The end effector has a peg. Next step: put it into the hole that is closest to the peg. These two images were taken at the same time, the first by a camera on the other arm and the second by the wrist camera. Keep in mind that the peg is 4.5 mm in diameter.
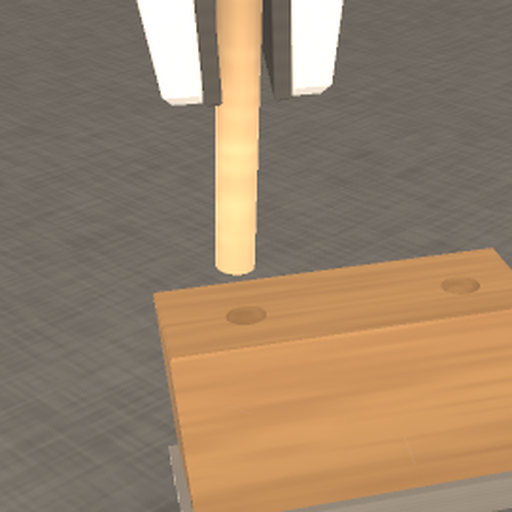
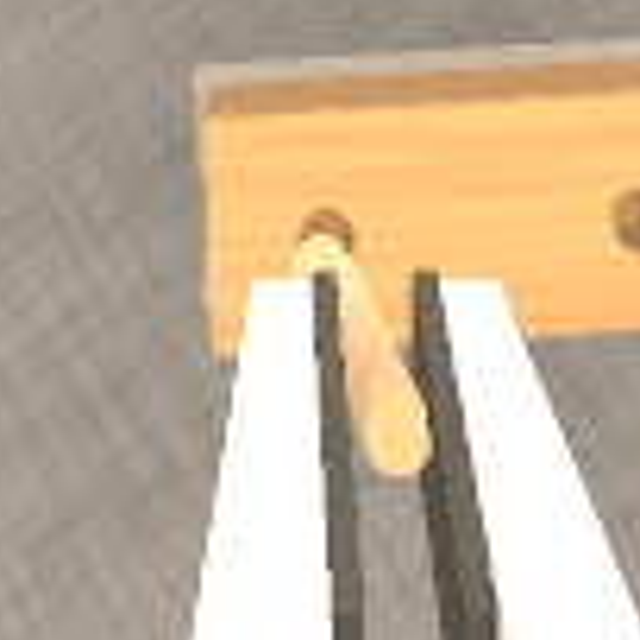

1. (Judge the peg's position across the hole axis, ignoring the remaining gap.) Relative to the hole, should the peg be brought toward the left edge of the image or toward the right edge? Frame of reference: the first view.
It should be brought toward the right edge.

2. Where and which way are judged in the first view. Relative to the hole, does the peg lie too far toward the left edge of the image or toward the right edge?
It lies too far toward the left edge.

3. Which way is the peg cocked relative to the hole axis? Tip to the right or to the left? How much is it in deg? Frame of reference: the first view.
left, 7°

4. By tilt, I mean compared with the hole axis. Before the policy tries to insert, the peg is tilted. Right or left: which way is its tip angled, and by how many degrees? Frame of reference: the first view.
Left, 7 degrees

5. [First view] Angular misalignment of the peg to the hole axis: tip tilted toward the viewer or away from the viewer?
away
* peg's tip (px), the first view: (234,264)
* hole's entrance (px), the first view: (246,315)
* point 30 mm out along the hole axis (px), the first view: (217,48)
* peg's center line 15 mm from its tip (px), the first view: (237,136)
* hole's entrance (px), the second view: (326,240)
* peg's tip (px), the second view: (321,265)
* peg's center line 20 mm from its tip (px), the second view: (363,357)
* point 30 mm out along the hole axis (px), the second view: (344,332)
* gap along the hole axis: 6.8 mm
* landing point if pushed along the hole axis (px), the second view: (318,247)
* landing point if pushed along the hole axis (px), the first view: (240,318)
